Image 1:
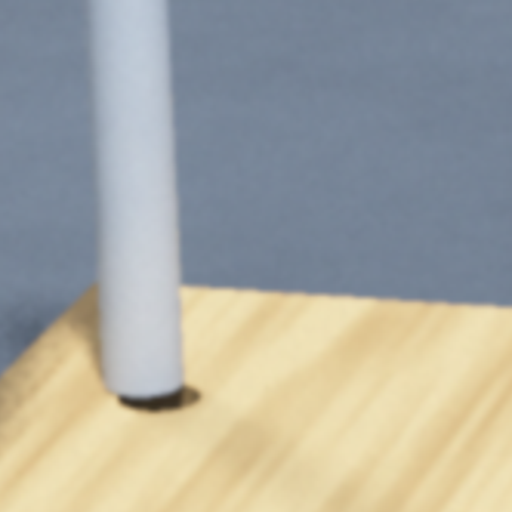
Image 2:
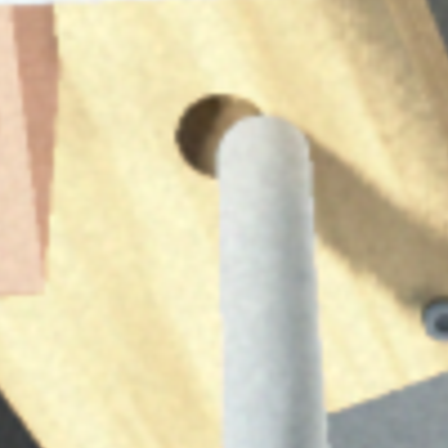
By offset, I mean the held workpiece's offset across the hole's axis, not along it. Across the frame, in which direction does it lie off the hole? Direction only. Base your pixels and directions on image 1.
left
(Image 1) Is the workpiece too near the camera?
No
